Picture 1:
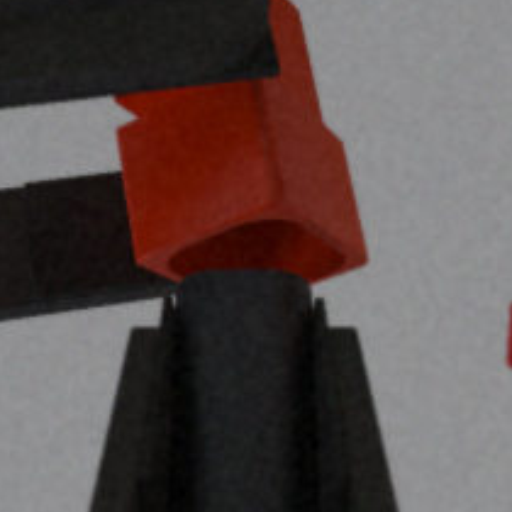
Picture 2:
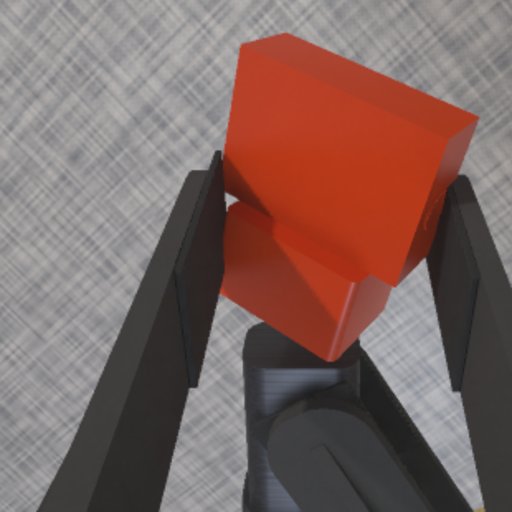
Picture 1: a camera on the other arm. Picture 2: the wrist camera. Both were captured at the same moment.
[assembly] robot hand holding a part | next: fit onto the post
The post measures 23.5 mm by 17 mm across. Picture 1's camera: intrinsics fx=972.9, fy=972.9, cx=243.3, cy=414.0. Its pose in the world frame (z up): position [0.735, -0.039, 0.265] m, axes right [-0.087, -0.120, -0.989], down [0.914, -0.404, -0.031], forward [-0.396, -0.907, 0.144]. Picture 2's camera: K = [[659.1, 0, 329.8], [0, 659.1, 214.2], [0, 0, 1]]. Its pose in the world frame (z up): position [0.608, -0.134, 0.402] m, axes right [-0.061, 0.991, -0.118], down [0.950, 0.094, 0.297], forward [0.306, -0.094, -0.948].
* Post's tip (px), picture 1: (243, 321)
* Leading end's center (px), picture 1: (259, 263)
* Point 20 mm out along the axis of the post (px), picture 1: (243, 199)
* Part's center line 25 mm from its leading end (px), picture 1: (227, 100)
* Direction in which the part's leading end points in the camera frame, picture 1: [0.17, 0.96, -0.24]
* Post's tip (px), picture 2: (302, 343)
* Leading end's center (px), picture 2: (301, 298)
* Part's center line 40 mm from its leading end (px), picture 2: (348, 119)
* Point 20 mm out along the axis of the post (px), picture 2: (301, 255)
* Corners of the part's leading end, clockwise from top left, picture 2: (210, 288), (276, 243), (387, 307), (331, 365)
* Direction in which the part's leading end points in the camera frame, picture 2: [-0.22, 0.82, 0.53]
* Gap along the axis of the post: 0.0093 m
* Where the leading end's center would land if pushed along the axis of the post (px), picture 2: (301, 338)
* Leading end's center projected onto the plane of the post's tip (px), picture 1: (259, 322)
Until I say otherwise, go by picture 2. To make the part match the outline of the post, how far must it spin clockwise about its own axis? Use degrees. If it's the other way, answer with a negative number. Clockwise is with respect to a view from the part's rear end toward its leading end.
-31
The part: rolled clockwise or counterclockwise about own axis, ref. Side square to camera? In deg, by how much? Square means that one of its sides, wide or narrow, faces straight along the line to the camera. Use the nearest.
Clockwise, 25 deg
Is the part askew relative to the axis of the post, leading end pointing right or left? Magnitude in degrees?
Left, 12 deg
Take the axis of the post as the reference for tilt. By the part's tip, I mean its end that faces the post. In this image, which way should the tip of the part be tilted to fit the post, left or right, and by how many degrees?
Right, 12 degrees
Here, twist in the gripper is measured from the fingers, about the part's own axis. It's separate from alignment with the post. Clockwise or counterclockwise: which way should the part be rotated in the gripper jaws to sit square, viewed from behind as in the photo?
Counterclockwise
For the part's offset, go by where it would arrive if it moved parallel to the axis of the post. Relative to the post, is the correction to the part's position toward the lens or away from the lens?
Toward the lens
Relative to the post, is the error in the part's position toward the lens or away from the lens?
Away from the lens
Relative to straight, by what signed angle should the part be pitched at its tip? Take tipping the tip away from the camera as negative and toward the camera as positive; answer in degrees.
+11°
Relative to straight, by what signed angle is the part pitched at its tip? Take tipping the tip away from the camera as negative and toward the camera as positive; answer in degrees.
-11°
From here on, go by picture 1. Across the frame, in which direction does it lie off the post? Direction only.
right
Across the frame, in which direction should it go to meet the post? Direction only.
left
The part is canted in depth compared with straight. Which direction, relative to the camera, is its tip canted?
Away from the camera
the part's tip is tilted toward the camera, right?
no
